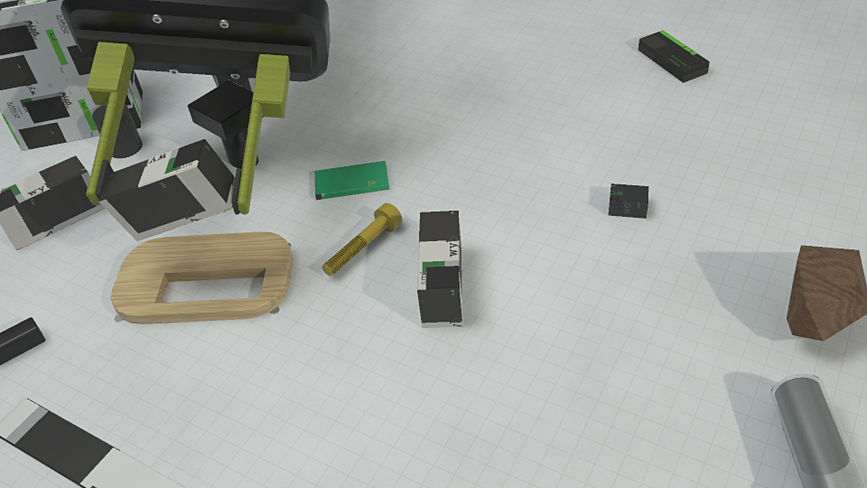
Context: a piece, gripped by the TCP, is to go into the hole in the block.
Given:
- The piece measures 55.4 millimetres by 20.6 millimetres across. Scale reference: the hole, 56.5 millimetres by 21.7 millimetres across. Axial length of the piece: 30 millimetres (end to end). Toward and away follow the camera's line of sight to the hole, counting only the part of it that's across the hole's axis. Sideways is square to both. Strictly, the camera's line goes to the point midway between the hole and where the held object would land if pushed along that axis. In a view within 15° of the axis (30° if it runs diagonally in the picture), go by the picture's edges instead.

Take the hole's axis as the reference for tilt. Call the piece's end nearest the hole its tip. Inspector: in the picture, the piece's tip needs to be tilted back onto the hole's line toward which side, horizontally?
Left
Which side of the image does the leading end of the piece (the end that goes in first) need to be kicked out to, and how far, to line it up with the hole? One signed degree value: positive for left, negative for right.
17°
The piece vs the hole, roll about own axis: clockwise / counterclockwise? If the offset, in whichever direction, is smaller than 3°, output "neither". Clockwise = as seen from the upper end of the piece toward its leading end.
neither
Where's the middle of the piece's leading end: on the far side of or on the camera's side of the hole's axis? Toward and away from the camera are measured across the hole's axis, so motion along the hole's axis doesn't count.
Far side
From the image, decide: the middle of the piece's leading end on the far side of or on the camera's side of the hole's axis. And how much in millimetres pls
Far side, 5.7 mm
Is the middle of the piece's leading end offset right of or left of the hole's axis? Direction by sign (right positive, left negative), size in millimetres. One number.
2.7
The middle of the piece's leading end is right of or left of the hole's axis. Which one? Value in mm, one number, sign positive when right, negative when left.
2.7
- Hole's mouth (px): (211, 285)
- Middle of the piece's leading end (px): (188, 212)
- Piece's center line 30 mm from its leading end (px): (151, 169)
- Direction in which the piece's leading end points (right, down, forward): [0.39, 0.65, 0.66]
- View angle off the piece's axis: 60°
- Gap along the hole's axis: 47.4 mm
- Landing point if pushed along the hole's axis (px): (213, 276)
